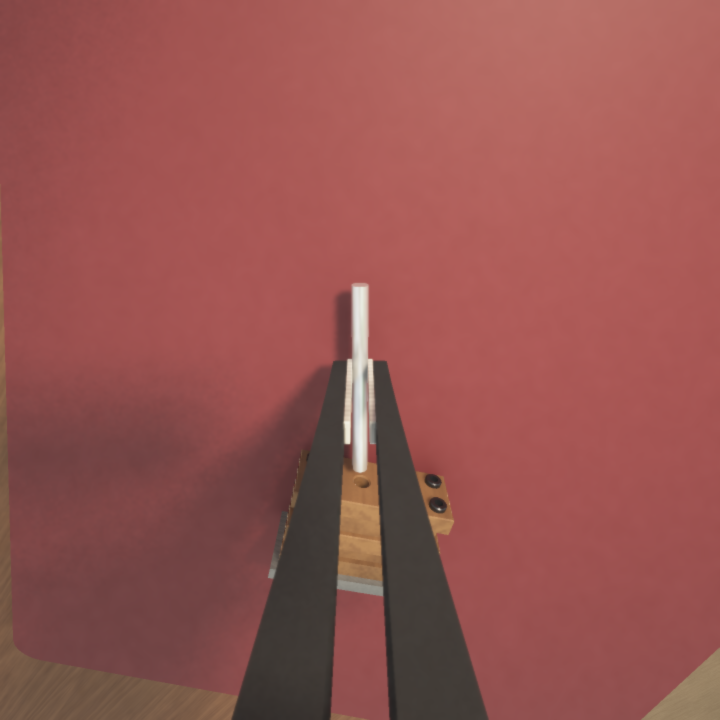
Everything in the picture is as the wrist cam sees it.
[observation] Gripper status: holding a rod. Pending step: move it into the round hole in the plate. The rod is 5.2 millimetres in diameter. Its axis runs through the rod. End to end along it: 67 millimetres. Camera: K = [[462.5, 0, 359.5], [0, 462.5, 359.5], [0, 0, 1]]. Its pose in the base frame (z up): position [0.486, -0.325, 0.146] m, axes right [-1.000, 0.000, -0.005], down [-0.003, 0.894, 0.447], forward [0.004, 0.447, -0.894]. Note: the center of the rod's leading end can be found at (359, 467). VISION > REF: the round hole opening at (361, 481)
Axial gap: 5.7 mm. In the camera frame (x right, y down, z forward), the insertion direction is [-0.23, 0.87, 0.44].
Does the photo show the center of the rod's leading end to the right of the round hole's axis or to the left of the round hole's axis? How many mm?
left, 2.1 mm
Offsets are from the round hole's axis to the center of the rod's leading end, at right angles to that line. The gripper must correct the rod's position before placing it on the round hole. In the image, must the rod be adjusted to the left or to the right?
To the right
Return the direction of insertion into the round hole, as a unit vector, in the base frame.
[0.23, 0.97, 0.00]
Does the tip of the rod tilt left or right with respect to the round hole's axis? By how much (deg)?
right, 13 deg
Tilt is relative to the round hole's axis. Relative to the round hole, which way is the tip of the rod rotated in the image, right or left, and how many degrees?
Right, 13 degrees
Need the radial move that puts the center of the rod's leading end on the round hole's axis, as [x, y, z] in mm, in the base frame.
[-2.0, 0.5, 0.3]
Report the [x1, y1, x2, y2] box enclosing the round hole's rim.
[354, 475, 369, 486]
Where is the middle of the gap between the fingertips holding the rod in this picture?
(359, 368)
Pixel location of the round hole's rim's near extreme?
(360, 486)
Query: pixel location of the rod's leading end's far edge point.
(361, 463)
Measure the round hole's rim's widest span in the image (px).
16 px
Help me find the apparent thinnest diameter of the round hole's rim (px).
10 px
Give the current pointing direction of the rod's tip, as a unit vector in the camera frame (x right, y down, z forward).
[0.00, 0.91, 0.41]
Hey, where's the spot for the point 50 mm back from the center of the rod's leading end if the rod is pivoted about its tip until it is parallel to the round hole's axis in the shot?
(396, 345)
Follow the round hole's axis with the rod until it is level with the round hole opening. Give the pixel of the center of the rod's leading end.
(356, 479)
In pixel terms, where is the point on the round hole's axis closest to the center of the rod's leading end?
(365, 469)
